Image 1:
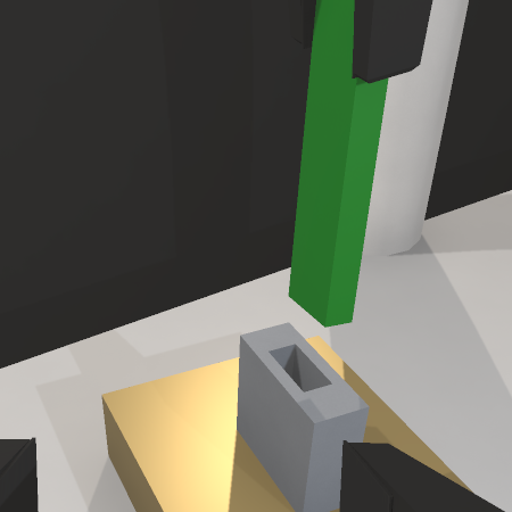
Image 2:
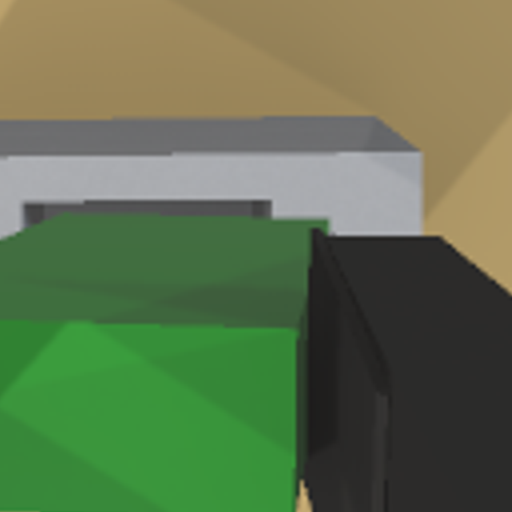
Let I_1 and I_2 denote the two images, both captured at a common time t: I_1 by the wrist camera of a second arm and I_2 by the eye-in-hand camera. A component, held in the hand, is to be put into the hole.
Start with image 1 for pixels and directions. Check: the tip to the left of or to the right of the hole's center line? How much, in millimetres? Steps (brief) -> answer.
Tip at (319, 308), hole at (299, 367)
Gap along the axis ≈ 28.5 mm
Pushed straight in, it lands at (311, 372)
Its miss has a component of 12.6 px right
Scale that way ≈ 2.68 px/mm
Offset = 12.6 / 2.68 = 4.7 mm
Answer: Right, 4.7 mm
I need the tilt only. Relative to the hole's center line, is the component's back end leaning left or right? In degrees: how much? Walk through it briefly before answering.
Tip at (319, 308)
50 mm back along its center line: (336, 166)
If it were straight, that would be at (335, 172)
The difference has a component of 0.6 px right
At about 3.26 px/mm, that's 0.6 / 3.26 = 0.2 mm
Its back end leans asin(0.2 / 50) = 0° that way
Answer: 0 deg
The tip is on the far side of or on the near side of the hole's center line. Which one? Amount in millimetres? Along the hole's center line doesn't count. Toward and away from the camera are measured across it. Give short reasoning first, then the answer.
Tip at (319, 308), hole at (299, 367)
Gap along the axis ≈ 28.5 mm
Pushed straight in, it lands at (311, 372)
Its miss has a component of 4.0 px to the near side
Scale that way ≈ 1.6 px/mm
Offset = 4.0 / 1.6 = 2.5 mm
Answer: Near side, 2.5 mm
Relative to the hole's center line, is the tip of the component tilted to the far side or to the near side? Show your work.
If it were straight, the component would be seen about 57° from end-on
It's seen about 64° from end-on
Its back end leans 64 - 57 = 7° to the far side, so its tip points to the near side
Answer: Near side
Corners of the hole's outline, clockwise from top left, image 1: (268, 351), (295, 343), (332, 383), (303, 392)
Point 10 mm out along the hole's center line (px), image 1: (301, 345)
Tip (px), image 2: (194, 268)
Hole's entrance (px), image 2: (147, 254)
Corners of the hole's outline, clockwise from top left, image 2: (22, 201), (272, 198), (273, 307), (24, 308)
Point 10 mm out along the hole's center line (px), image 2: (147, 267)
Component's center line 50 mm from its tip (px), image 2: (145, 320)
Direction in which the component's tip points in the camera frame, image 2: [0.17, -0.02, 0.99]
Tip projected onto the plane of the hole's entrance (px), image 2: (189, 231)
